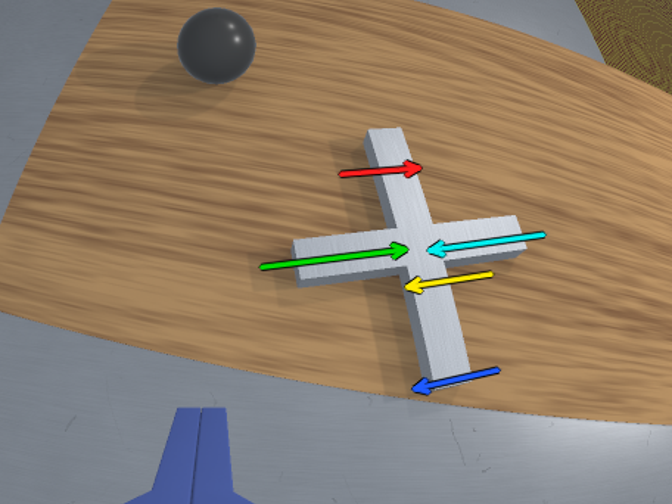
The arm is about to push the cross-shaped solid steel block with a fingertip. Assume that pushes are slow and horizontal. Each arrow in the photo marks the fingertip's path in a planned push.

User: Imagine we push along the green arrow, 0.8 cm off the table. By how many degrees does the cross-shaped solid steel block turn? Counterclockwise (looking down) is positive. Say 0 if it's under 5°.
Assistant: 0
